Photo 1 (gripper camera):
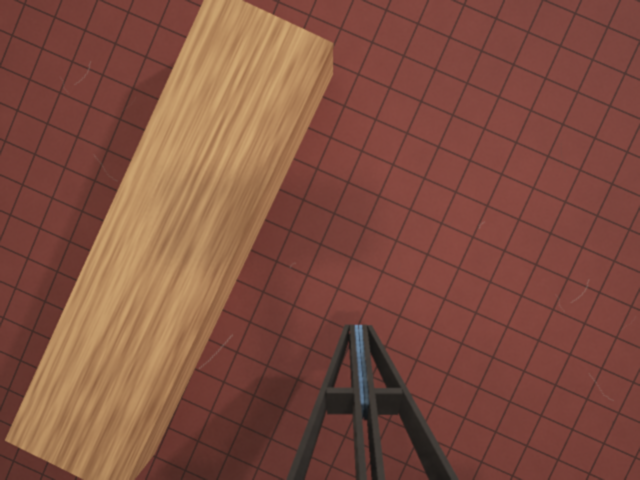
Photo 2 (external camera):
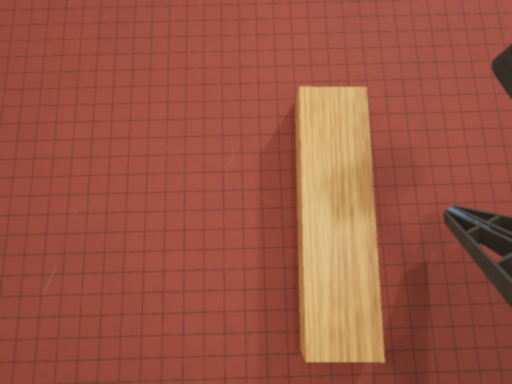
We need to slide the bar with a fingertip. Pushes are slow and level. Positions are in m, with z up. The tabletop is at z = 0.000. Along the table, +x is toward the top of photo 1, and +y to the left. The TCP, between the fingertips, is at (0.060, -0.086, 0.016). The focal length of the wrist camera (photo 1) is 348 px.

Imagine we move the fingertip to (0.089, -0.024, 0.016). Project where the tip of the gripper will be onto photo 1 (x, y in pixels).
(167, 244)

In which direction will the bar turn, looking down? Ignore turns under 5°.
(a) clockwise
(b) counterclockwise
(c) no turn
c

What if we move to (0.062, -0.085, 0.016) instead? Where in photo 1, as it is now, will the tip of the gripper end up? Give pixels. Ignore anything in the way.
(356, 329)

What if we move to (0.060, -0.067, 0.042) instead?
(291, 364)

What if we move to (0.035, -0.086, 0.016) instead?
(357, 411)

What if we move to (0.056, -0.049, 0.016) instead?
(243, 344)
